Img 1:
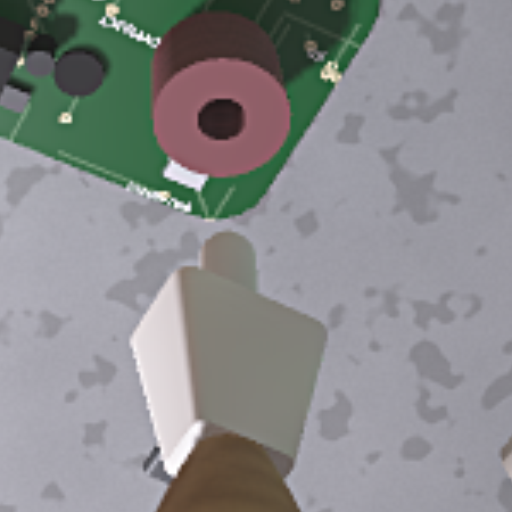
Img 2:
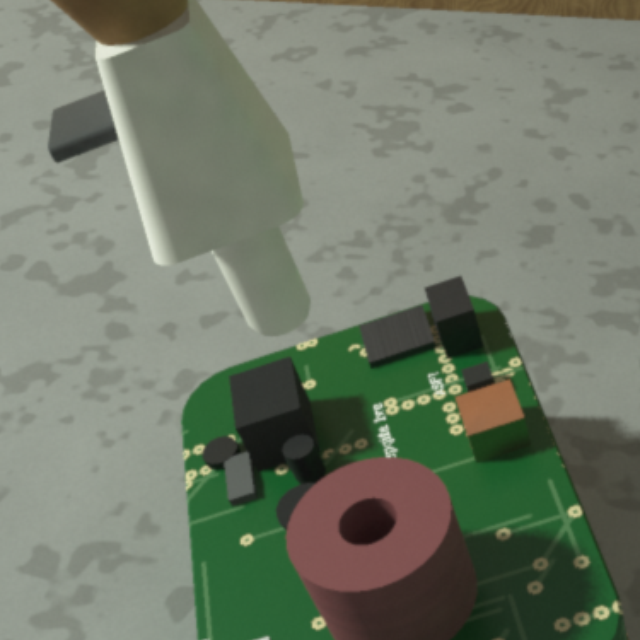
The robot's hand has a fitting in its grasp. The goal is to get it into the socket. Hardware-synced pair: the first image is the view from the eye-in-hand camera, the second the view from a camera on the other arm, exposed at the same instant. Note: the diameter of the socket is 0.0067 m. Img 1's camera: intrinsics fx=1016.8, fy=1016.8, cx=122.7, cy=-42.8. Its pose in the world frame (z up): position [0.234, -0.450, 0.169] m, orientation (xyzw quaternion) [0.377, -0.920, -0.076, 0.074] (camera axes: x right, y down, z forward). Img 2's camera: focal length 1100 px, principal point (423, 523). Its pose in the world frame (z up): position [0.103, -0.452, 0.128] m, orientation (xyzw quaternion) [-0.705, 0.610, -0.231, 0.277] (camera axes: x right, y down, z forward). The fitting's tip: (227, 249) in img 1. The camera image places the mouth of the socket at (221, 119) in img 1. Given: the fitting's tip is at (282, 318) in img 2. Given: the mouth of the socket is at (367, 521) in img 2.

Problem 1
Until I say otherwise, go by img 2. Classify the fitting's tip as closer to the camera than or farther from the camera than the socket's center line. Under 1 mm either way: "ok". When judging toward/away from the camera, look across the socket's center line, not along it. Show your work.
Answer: Img 2: tip at (282, 318), socket at (367, 521)
Img 1: tip at (227, 249), socket at (221, 119)
Let g be the gap along the axis, d the offset away from img 2's camera, and s the offset to the right in img 2
s ≈ 0.4 mm
In img 2 it looks 20.2 mm out along the axis: 0.68 g + 0.73 d = 20.2
In img 1 it looks 14.3 mm out along the axis: 0.54 g - 0.37 d - 0.76 s = 14.3
Solving: g = 28.1 mm, d = 1.5 mm
So: farther

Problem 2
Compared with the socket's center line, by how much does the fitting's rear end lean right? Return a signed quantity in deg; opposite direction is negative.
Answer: -1

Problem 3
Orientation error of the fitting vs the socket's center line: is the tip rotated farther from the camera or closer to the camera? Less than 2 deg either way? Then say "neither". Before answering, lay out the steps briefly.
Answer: If it were straight, the fitting would be seen about 54° from end-on
It's seen about 58° from end-on
Its rear end leans 58 - 54 = 4° farther from the camera, so its tip points closer to the camera
So: closer
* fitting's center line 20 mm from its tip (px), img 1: (228, 391)
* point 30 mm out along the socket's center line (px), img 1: (240, 266)
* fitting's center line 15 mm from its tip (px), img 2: (215, 175)
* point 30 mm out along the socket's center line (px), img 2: (276, 313)
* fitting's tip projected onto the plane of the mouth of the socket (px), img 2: (366, 510)
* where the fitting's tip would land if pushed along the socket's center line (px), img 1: (212, 114)

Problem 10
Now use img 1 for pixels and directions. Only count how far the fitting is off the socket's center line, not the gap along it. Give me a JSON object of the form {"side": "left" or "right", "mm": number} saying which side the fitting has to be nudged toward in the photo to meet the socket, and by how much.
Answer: {"side": "right", "mm": 1.2}

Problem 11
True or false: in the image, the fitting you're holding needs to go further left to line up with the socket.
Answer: False
